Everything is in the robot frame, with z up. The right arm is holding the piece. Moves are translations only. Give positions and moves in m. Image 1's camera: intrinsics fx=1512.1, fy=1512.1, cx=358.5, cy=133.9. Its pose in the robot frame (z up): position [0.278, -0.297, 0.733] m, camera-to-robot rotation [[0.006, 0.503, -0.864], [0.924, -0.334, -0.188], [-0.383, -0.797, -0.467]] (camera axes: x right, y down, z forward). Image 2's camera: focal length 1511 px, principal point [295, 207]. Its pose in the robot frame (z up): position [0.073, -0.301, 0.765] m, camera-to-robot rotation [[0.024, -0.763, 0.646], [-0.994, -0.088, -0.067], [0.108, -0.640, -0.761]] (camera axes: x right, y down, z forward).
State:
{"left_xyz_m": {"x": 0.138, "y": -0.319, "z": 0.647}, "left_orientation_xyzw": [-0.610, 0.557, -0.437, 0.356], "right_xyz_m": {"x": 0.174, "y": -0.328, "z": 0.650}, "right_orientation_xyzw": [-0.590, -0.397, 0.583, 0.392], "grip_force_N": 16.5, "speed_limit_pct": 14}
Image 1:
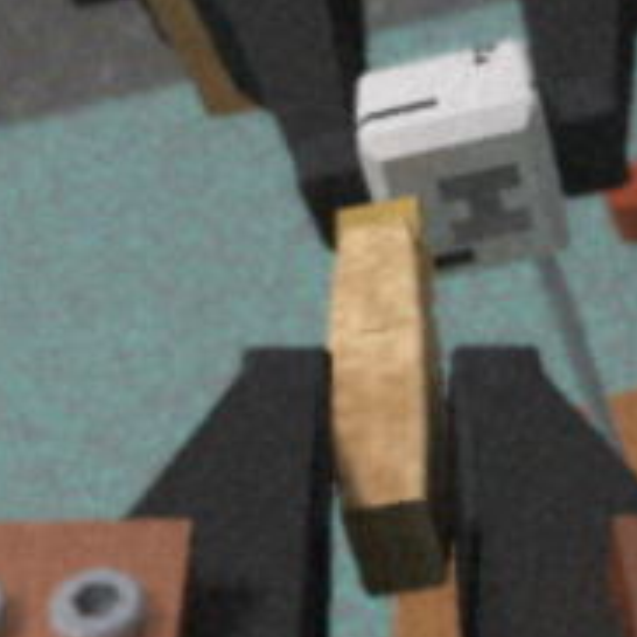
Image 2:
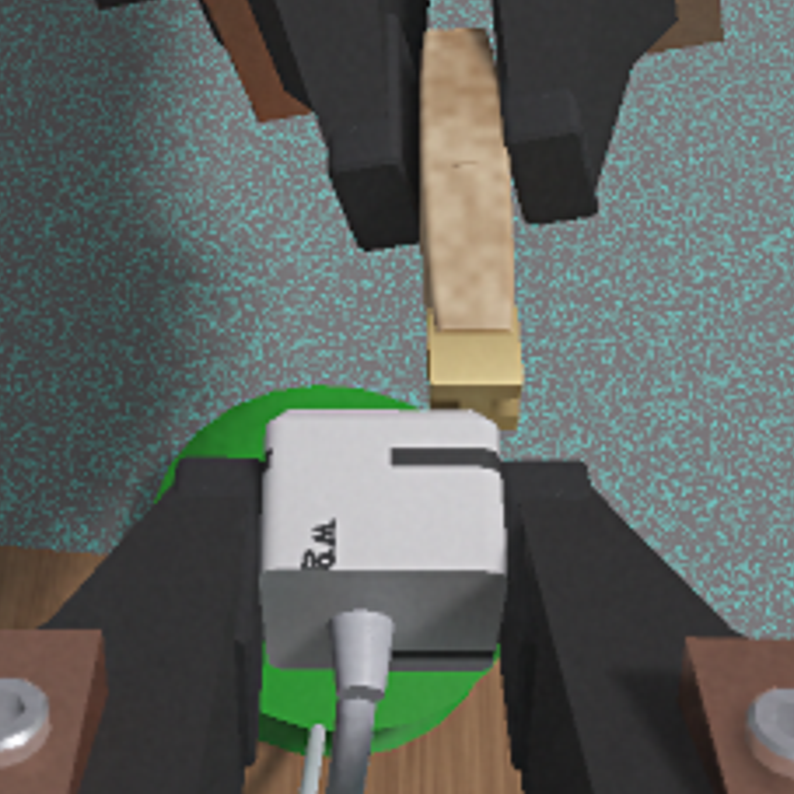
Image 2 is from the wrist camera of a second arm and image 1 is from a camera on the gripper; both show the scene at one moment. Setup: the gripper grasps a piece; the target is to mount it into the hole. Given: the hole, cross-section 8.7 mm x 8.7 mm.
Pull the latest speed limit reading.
14%

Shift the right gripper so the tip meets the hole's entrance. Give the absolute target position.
{"x": 0.170, "y": -0.318, "z": 0.647}
